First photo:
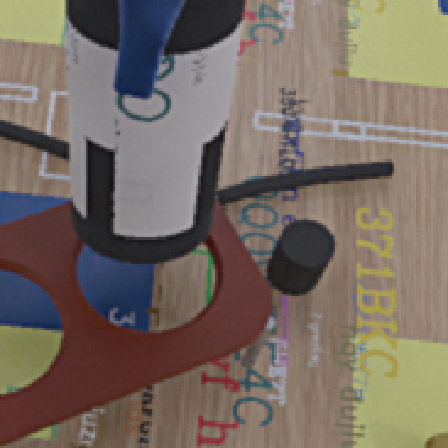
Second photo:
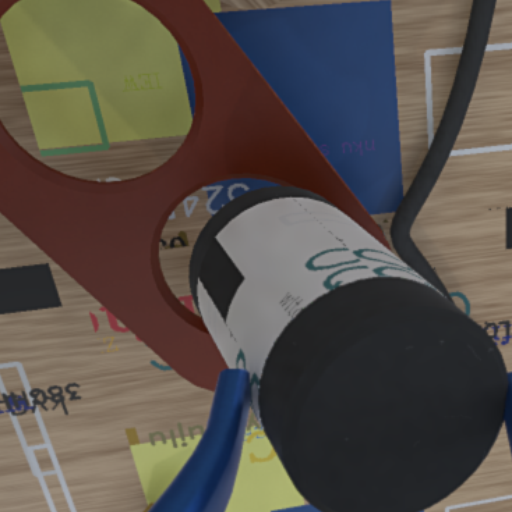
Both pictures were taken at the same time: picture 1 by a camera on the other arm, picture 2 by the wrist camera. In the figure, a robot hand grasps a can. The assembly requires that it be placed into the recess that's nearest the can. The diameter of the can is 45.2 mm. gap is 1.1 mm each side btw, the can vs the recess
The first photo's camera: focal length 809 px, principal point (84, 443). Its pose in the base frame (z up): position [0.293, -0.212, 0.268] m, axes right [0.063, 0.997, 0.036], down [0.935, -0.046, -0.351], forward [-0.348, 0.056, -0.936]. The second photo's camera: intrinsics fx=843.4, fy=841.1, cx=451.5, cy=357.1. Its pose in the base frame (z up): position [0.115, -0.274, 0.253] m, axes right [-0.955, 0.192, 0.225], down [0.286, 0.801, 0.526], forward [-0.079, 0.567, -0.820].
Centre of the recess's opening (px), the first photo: (147, 266)
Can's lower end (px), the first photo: (141, 220)
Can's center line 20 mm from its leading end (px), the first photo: (144, 168)
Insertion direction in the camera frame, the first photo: [-0.04, 0.35, 0.94]
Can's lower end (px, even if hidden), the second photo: (275, 268)
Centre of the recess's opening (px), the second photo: (248, 262)
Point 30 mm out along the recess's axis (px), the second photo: (251, 314)
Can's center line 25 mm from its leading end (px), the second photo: (304, 303)
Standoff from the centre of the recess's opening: 14.9 mm
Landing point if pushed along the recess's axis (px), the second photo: (272, 245)
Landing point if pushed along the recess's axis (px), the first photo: (137, 247)
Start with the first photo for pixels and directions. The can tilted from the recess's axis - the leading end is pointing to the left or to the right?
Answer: Right
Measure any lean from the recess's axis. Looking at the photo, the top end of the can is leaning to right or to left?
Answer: left
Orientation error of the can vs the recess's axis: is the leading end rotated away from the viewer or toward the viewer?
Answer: Toward
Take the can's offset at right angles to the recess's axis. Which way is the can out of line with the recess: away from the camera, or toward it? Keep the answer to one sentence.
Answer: It is out of line away from the camera.
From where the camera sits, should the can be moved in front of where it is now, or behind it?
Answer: in front
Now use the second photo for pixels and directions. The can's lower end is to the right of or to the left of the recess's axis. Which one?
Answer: Right
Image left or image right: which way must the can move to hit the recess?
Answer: Image left
